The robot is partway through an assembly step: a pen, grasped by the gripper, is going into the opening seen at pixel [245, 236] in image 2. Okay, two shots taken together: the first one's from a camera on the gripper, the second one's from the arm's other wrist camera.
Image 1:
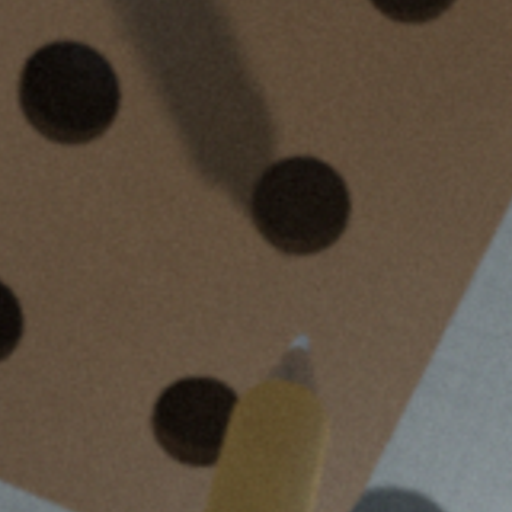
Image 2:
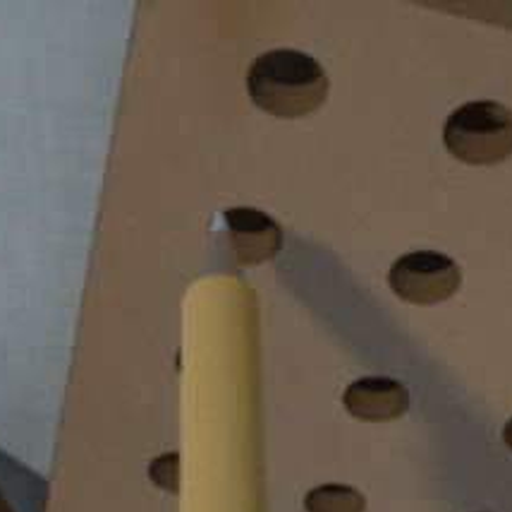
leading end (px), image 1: x=302, y=338
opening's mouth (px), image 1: x=301, y=205
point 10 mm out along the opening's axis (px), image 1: x=301, y=230
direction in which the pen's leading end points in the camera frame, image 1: [0.07, -0.59, 0.81]
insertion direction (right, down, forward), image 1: [-0.05, -0.48, 0.87]
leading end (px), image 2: x=219, y=215
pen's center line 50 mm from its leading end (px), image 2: x=223, y=468
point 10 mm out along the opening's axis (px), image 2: x=240, y=287
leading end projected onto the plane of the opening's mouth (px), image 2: x=224, y=170
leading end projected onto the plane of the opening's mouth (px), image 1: x=302, y=314
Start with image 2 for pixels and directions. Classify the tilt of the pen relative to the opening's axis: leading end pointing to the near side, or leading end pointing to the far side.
far side
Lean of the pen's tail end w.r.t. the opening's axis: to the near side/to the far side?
near side
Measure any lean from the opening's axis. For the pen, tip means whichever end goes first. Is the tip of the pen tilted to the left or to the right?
The tip is tilted to the left.
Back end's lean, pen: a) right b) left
a
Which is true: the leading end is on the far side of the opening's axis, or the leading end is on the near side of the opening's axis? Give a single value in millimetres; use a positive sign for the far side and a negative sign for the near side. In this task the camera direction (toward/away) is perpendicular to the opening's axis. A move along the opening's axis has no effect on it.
-10.9
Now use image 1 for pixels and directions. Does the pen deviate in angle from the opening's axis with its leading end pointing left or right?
right
